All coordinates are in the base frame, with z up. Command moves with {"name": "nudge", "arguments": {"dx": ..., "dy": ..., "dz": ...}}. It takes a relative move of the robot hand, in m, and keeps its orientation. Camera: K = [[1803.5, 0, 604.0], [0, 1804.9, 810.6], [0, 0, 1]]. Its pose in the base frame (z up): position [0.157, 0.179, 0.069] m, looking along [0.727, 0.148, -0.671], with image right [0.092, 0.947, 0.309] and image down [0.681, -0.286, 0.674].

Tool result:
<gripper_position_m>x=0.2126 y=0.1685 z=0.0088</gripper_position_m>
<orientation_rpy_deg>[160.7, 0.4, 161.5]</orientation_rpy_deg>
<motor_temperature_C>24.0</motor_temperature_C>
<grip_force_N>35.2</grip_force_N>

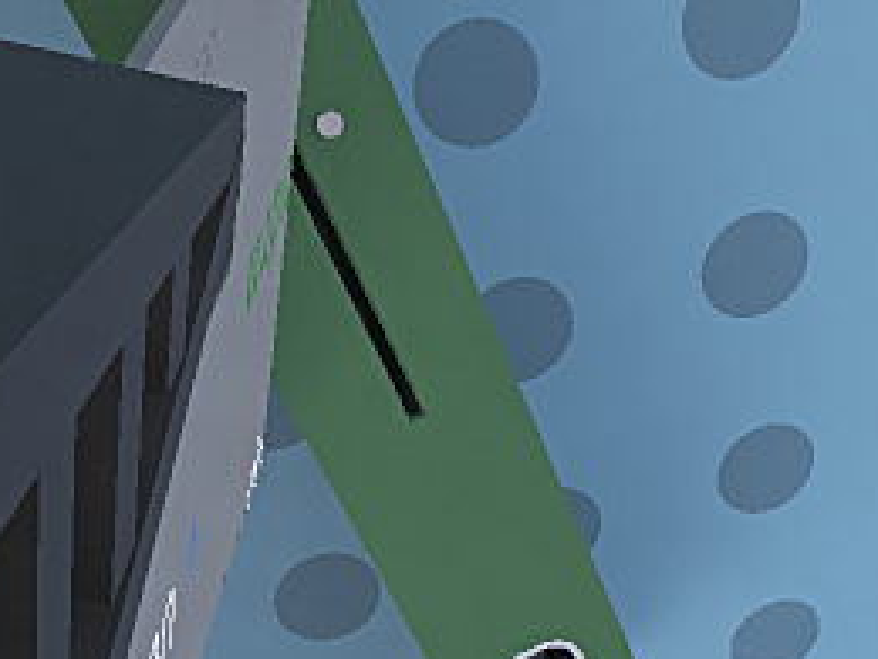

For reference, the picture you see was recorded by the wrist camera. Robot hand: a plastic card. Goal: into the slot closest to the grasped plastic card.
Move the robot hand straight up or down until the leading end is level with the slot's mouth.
{"name": "nudge", "arguments": {"dx": 0.0000, "dy": 0.0000, "dz": -0.0015}}
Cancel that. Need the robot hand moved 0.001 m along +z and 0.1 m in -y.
{"name": "nudge", "arguments": {"dx": 0.0000, "dy": -0.1000, "dz": 0.0010}}
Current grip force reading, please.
35.2 N
